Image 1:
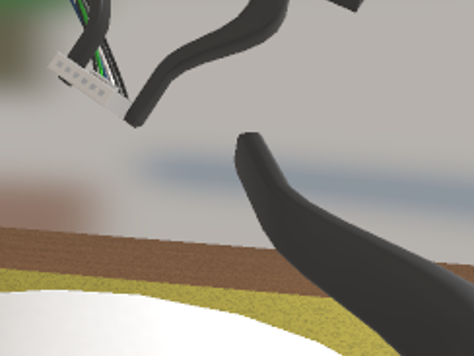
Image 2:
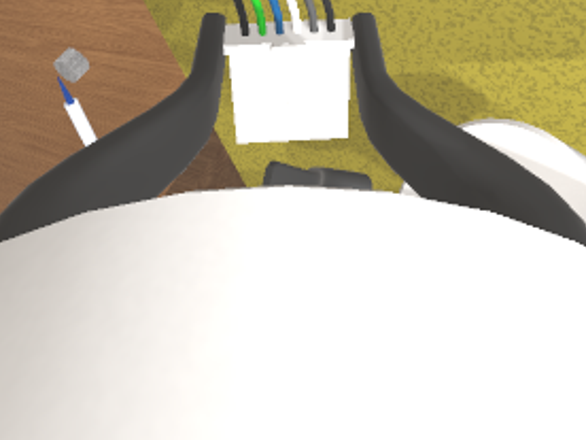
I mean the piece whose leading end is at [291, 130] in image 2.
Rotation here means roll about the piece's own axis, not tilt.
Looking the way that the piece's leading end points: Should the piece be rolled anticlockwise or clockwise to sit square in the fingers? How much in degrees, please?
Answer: Clockwise, 2.4°
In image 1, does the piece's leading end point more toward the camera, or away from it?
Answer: Toward
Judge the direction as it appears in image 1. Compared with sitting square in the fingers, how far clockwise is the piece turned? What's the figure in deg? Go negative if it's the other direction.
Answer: 2.4
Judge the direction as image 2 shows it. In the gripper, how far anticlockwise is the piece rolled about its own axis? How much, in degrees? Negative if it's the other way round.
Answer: 2.4
